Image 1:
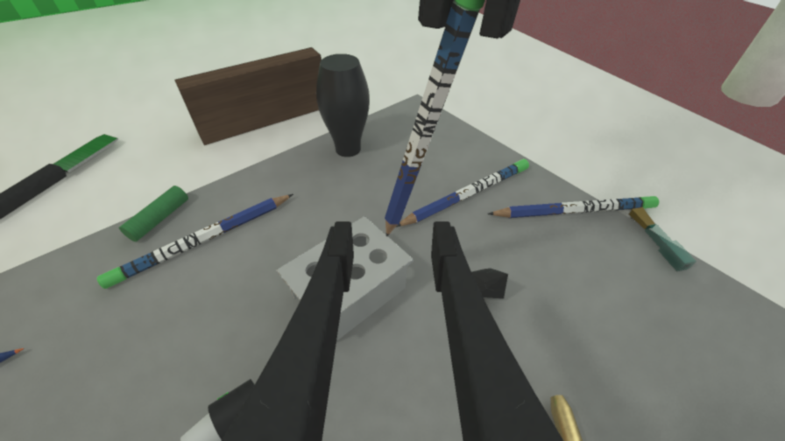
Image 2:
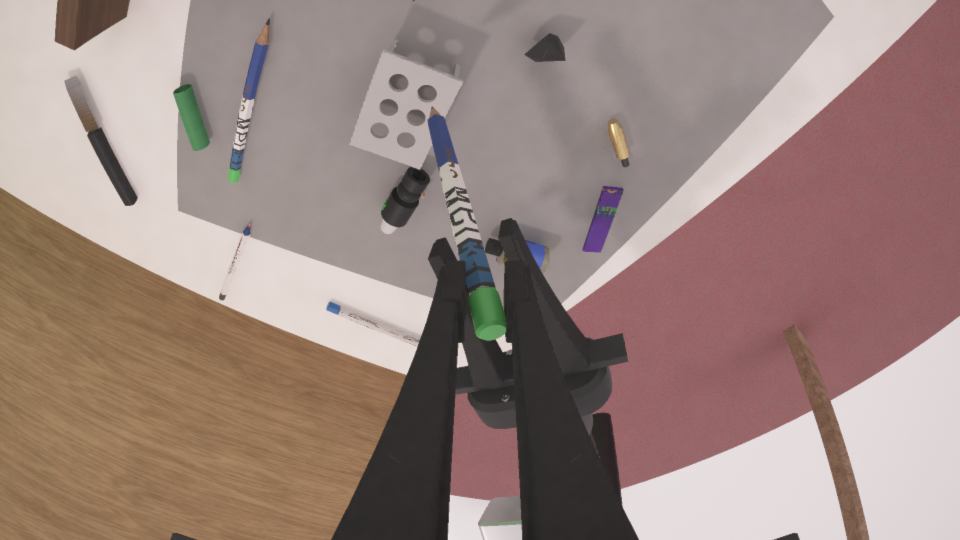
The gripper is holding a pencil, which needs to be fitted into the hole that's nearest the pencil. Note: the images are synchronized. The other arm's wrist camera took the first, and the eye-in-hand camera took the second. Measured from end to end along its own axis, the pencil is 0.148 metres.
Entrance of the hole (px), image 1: [378, 256]
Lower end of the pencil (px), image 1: [386, 236]
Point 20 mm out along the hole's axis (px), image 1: [377, 236]
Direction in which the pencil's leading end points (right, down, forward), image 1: [-0.21, 0.60, 0.77]
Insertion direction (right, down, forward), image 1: [-0.01, 0.67, 0.74]
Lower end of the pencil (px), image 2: [432, 107]
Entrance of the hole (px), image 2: [426, 93]
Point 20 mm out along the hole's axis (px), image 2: [422, 109]
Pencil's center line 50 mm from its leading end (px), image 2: [445, 155]
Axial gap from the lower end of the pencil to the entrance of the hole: 21.0 mm
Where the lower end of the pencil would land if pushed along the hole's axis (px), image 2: [435, 91]
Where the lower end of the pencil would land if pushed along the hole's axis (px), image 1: [386, 257]
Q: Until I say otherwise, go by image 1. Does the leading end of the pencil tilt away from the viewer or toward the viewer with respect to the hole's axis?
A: Away
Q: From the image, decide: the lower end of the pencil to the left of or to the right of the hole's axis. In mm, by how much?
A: Right, 5.6 mm
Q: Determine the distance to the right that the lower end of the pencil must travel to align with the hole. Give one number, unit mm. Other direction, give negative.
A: -5.6
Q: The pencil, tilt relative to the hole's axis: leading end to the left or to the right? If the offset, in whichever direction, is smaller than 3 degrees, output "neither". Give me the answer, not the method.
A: Left
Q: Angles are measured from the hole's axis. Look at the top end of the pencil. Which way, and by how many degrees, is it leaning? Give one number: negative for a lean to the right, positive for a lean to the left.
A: -11°
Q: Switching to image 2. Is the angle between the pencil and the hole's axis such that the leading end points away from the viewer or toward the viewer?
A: Away
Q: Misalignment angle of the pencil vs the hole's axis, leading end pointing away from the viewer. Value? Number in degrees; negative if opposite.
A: +4
